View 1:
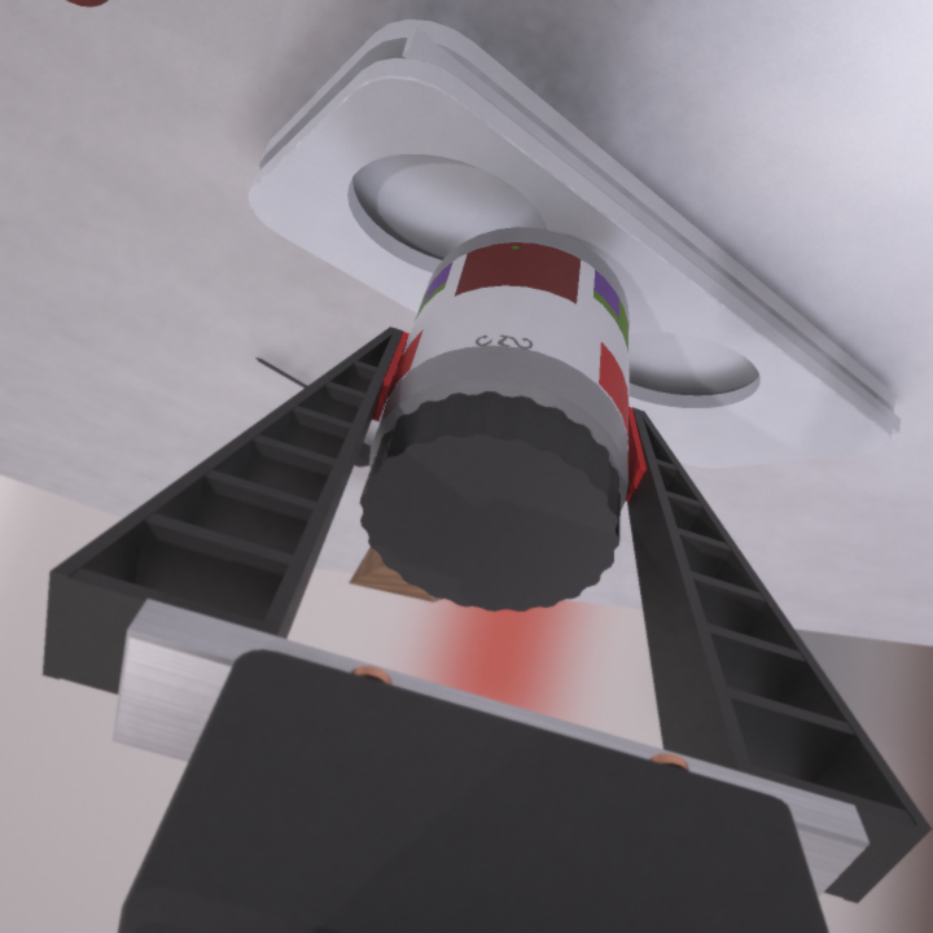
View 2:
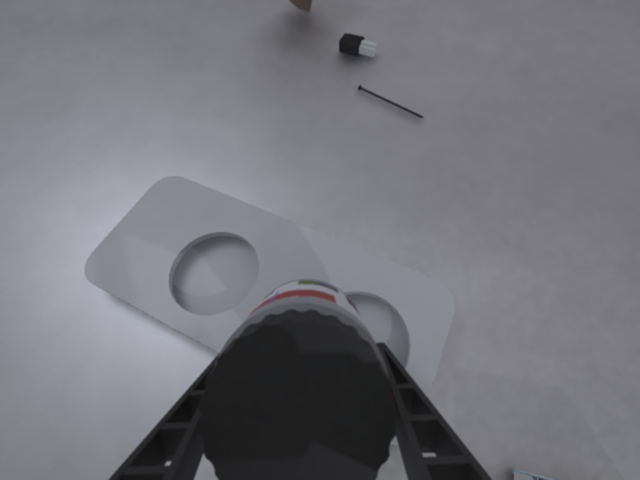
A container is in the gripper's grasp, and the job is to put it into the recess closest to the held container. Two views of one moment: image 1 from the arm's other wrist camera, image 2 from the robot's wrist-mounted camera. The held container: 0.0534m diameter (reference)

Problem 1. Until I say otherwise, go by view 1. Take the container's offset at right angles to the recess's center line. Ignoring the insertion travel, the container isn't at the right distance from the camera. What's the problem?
It's too far from the camera.
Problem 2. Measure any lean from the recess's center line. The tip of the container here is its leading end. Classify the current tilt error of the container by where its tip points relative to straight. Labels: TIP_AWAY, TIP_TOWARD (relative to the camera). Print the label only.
TIP_AWAY
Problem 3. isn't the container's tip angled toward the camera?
no
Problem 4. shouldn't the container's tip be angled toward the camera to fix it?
yes
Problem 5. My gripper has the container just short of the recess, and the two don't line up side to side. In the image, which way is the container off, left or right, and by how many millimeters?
Right, 25.9 mm
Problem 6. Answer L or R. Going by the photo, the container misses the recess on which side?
R
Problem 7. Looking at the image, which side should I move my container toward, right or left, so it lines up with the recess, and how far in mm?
Left, 25.9 mm
